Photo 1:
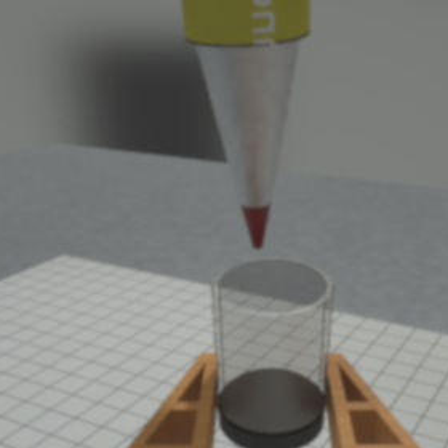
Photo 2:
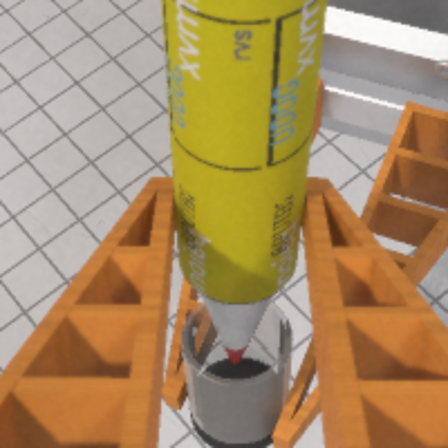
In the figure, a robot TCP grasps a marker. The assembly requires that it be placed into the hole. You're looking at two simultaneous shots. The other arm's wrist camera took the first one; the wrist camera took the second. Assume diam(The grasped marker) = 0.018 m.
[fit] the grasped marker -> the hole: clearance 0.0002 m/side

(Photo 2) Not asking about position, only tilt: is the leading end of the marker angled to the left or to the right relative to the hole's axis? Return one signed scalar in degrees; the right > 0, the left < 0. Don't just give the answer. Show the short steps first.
Leading end at (235, 359)
50 mm back along its center line: (239, 183)
If it were straight, that would be at (228, 175)
The difference has a component of 10.8 px to the right
At about 7.33 px/mm, that's 10.8 / 7.33 = 1.5 mm
Its rear end leans asin(1.5 / 50) = 2° that way, so its leading end points to the left
=> -2
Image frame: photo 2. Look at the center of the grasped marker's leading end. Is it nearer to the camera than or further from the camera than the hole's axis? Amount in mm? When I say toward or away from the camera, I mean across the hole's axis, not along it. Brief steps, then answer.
Photo 2: leading end at (235, 359), hole at (236, 336)
Photo 1: leading end at (257, 246), hole at (272, 284)
Let g be the gap along the axis, d the offset away from photo 2's camera, and s the offset to the right in photo 2
s ≈ -0.5 mm
In photo 2 it looks -4.1 mm out along the axis: 0.52 g + 0.85 d = -4.1
In photo 1 it looks 6.4 mm out along the axis: 0.87 g - 0.44 d - 0.21 s = 6.4
Solving: g = 3.7 mm, d = -7.1 mm
=> 7.1 mm nearer
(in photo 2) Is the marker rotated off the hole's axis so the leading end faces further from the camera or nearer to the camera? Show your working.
Leading end at (235, 359)
50 mm back along its center line: (239, 183)
If it were straight, that would be at (228, 175)
The difference has a component of 8.2 px nearer to the camera
At about 5.54 px/mm, that's 8.2 / 5.54 = 1.5 mm
Its rear end leans asin(1.5 / 50) = 2° that way, so its leading end points further from the camera
=> further
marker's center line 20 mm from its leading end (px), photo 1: (252, 128)
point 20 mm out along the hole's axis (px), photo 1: (273, 167)
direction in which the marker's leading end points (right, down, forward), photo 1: [0.04, 0.80, 0.60]
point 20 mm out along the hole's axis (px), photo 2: (234, 274)
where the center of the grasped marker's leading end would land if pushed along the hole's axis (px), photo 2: (235, 369)
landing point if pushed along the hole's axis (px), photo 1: (257, 265)
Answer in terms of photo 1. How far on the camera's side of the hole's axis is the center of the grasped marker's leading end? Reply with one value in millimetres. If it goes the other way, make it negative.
-6.6
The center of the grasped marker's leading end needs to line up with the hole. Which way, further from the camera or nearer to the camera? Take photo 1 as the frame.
nearer
